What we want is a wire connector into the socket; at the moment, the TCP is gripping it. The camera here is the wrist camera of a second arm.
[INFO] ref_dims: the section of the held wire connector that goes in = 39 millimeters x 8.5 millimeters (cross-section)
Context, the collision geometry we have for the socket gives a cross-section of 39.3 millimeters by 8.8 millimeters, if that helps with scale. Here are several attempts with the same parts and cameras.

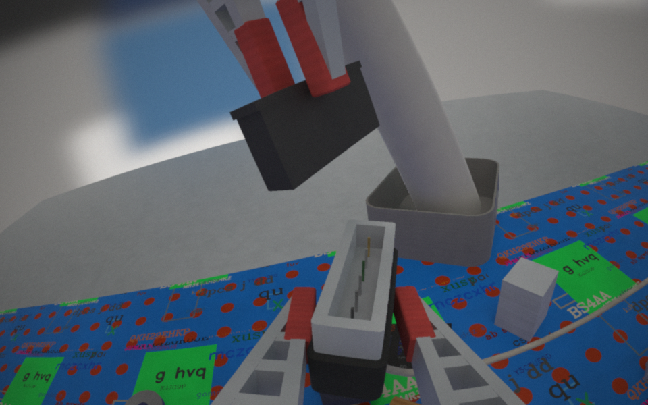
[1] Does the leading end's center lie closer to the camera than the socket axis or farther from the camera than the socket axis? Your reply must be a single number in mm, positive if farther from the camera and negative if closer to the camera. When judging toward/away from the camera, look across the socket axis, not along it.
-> 14.0
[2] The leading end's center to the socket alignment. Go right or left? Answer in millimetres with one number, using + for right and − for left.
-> 7.6
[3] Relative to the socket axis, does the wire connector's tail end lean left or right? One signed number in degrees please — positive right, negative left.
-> -19
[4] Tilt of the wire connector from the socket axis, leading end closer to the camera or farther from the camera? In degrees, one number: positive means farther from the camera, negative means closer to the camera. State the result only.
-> 0
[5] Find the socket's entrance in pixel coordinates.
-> (362, 263)

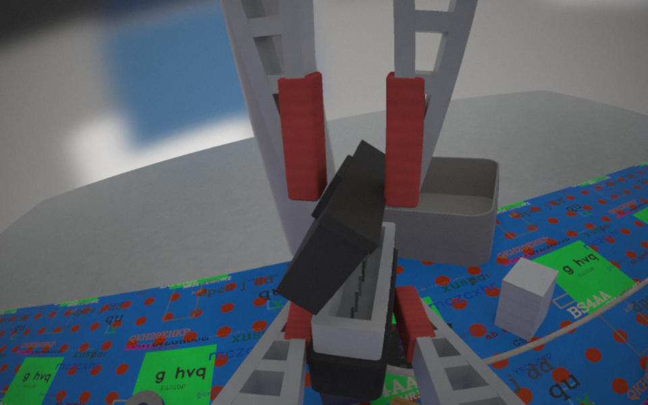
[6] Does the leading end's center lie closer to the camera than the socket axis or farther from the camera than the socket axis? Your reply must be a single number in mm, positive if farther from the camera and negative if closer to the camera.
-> -4.5
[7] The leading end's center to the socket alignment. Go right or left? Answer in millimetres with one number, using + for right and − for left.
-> 9.7
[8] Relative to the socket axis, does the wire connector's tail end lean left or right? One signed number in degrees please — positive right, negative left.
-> 30
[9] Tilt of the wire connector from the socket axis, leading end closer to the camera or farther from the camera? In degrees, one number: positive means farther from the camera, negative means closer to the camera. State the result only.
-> 7
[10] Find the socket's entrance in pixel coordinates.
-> (362, 263)

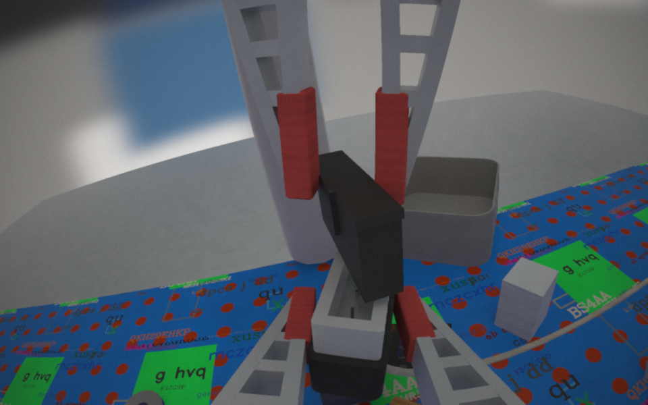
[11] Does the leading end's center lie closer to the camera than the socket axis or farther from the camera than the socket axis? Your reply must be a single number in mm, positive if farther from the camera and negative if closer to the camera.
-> 2.5
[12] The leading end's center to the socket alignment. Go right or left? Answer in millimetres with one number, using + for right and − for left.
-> 1.6
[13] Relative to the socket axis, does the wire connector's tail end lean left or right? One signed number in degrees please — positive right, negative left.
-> -6
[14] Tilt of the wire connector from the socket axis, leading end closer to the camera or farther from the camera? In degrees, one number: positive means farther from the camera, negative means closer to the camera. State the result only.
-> 2
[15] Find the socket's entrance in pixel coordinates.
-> (362, 263)

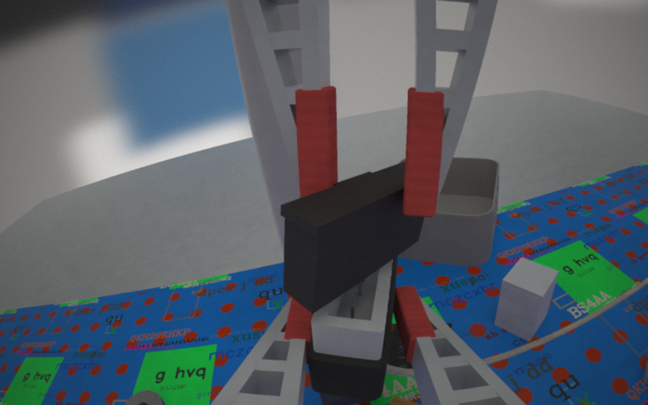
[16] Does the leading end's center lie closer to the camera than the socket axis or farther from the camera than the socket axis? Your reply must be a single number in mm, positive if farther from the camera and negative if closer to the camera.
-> -4.6
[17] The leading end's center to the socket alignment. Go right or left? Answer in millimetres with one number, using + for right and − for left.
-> 0.4
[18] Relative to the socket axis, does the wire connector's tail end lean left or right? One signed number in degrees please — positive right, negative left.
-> 7
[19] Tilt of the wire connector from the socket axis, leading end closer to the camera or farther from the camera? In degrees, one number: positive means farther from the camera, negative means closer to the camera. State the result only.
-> 2
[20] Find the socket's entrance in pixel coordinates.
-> (362, 263)

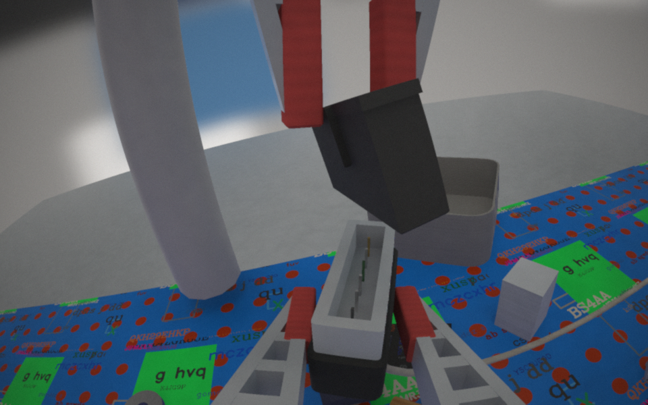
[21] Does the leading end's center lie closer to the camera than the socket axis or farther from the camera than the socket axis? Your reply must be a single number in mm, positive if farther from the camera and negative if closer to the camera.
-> -7.6
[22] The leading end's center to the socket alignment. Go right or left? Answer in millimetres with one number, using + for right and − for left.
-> -2.8
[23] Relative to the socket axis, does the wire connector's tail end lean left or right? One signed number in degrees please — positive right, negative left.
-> -18
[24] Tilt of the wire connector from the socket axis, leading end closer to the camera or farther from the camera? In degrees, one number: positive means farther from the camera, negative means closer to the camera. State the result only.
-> -5
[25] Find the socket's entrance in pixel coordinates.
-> (362, 263)

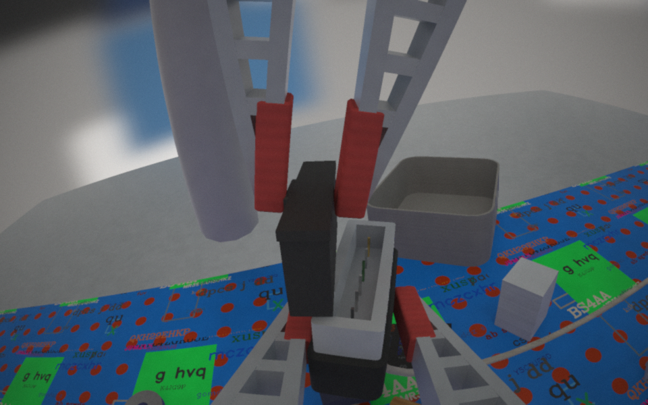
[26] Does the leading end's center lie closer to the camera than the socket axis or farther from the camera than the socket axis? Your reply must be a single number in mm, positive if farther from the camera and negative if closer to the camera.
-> -0.7
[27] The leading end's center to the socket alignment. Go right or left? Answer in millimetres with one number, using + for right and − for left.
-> 10.8
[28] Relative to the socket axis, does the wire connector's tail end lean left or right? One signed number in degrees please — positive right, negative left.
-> -1
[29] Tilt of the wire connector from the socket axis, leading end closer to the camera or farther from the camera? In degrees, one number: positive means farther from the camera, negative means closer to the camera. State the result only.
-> -1
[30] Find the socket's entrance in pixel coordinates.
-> (362, 263)
